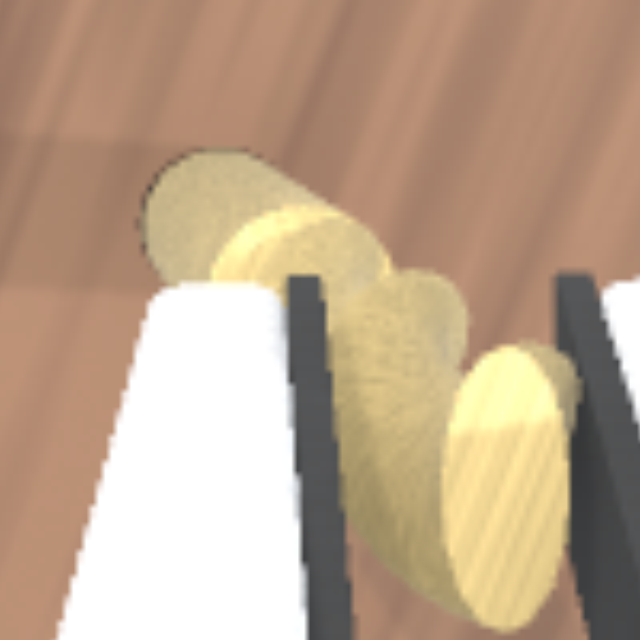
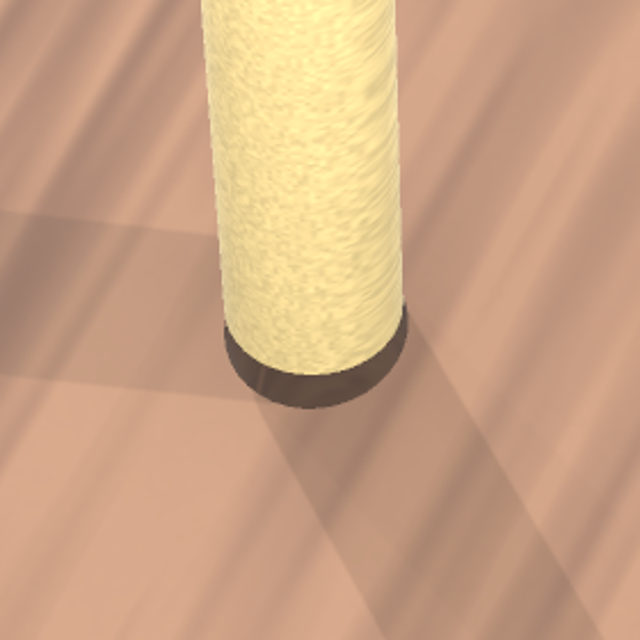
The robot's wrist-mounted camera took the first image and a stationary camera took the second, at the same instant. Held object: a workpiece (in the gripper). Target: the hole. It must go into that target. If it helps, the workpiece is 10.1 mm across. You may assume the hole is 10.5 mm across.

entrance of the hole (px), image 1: (218, 223)
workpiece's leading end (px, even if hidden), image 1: (218, 225)
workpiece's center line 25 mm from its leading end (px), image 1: (260, 263)
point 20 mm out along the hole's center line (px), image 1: (227, 315)
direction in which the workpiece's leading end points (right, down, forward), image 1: [-0.08, -0.12, 0.99]
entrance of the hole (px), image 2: (316, 326)
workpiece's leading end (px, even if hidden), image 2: (314, 316)
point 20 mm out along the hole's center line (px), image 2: (268, 146)
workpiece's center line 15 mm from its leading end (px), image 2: (305, 140)
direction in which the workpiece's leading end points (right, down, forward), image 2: [-0.03, 0.63, 0.78]
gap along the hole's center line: 1.0 mm
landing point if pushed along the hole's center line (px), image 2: (316, 324)
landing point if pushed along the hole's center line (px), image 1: (218, 221)

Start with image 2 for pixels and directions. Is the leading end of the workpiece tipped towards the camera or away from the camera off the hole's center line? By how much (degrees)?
9 degrees towards

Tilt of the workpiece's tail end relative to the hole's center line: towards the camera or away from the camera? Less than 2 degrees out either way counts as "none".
away

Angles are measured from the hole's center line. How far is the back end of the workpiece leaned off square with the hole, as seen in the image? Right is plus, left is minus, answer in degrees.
8°

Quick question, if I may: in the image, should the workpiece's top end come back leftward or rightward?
It should come back 8° leftward.
